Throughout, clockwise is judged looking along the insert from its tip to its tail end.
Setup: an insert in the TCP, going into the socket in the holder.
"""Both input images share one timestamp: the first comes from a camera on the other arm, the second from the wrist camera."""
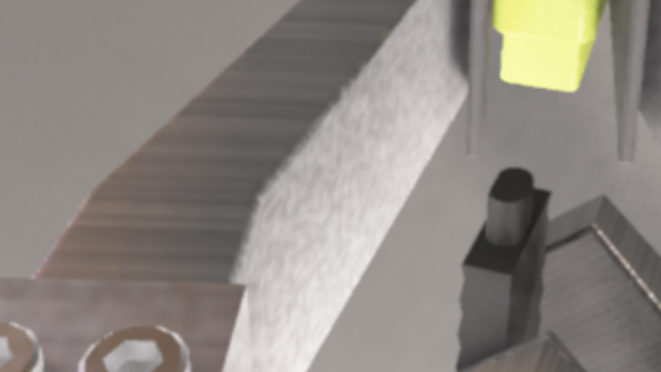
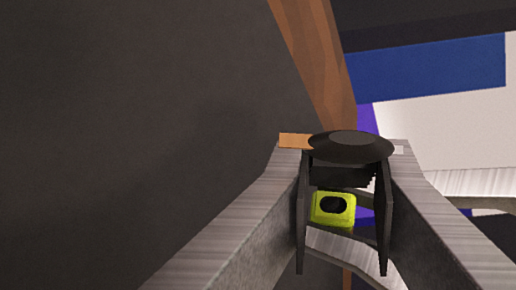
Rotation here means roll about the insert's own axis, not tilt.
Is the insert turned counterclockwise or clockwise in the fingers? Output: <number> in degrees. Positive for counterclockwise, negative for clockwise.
0
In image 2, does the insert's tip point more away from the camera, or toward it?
Away
